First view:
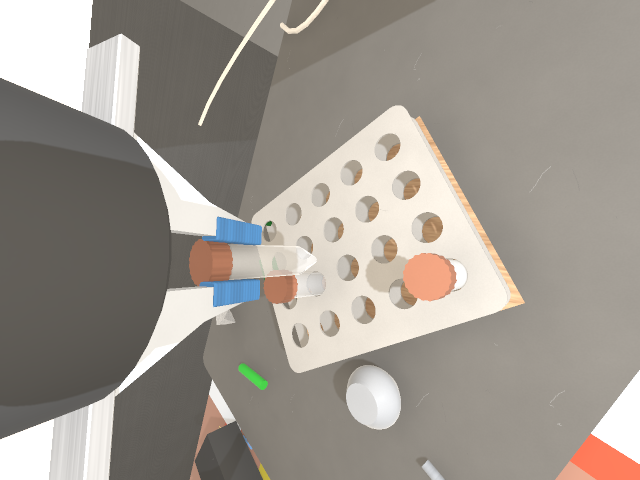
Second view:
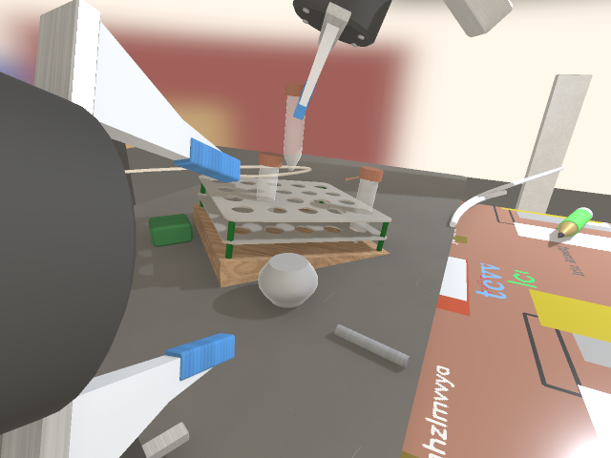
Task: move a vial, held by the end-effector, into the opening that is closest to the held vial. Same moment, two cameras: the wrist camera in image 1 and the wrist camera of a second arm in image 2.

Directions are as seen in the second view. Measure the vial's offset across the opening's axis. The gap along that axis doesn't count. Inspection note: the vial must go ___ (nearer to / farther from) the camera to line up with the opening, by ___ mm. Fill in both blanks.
Nearer to, 4.5 mm

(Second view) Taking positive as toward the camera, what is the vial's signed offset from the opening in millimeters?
-4.5 mm

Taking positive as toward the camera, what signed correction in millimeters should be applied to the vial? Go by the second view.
+4.5 mm

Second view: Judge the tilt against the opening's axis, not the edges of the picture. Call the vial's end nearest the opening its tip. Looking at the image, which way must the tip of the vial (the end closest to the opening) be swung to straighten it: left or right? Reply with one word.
left

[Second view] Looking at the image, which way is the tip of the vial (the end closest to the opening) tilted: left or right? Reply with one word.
right

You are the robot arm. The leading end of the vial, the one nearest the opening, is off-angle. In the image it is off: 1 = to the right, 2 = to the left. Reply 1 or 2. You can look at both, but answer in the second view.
1

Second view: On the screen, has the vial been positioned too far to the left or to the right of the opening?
It has been positioned too far to the left.

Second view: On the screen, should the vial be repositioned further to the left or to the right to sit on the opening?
It should be repositioned further to the right.

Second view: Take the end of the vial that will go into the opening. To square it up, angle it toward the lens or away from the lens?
Toward the lens
